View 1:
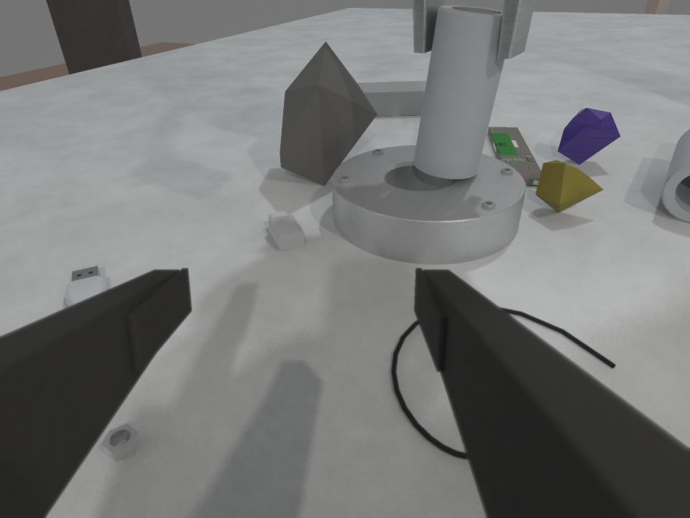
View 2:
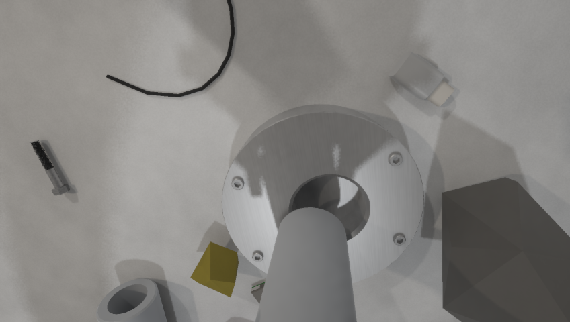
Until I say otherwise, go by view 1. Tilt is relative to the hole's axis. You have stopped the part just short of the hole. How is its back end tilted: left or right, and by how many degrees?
Right, 5°
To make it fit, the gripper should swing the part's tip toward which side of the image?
Right
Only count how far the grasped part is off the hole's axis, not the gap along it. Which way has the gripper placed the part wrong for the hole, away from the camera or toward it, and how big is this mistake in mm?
Away from the camera, 9 mm.
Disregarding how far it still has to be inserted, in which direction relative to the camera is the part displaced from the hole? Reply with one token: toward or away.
away
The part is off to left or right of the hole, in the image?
Right
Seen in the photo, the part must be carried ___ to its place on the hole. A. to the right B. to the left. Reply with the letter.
B
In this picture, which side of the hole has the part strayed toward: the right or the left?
It has strayed toward the right.
